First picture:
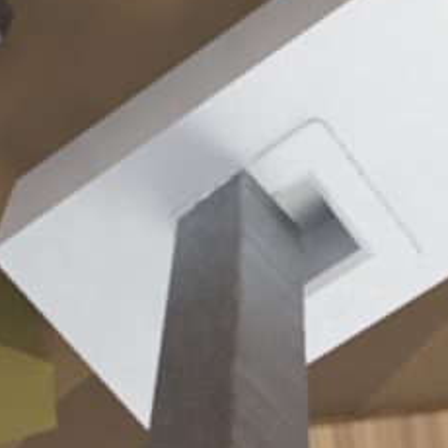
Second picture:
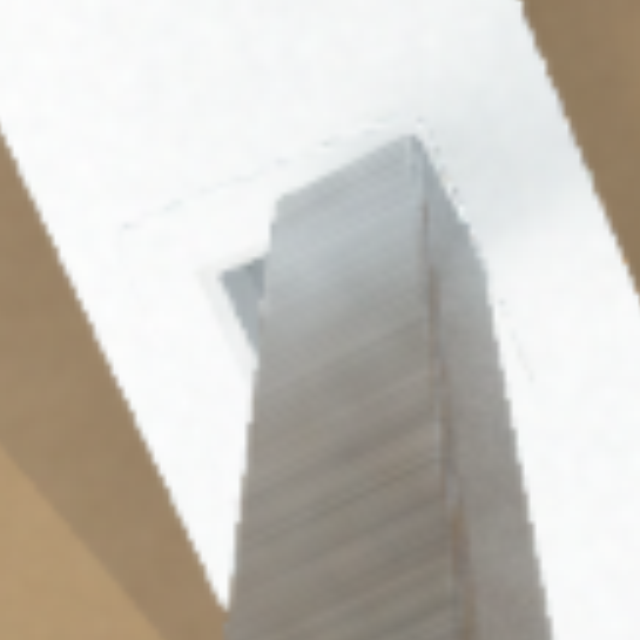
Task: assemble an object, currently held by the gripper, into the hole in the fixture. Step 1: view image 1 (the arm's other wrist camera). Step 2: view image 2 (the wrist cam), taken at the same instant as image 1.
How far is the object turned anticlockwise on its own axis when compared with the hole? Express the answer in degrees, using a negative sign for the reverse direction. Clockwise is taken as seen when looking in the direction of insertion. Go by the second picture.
4.3
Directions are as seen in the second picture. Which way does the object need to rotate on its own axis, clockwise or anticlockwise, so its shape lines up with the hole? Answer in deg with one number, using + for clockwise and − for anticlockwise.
4.3
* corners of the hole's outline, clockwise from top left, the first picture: (228, 232), (307, 180), (362, 252), (285, 302)
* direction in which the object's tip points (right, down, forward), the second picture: [0.01, -0.25, 0.97]
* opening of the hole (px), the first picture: (296, 242)
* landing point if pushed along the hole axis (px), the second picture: (378, 235)
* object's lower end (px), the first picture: (239, 227)
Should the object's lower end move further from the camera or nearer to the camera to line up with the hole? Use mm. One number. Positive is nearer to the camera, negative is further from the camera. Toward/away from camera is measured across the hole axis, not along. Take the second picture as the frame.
-8.3
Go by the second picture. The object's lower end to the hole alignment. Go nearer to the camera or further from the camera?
further
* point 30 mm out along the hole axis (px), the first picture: (298, 330)
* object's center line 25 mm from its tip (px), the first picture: (235, 299)
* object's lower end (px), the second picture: (378, 236)
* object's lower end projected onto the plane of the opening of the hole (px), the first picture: (239, 227)
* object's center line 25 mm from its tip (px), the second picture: (382, 318)
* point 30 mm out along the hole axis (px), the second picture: (323, 433)
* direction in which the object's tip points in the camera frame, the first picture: [0.00, -0.49, 0.87]
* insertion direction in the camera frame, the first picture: [0.00, -0.49, 0.87]
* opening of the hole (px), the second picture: (326, 321)
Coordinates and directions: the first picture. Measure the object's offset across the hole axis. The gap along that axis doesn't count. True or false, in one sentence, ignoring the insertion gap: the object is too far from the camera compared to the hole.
False, it is not too far from the camera.
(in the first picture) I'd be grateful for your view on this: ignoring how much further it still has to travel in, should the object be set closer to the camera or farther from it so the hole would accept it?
farther
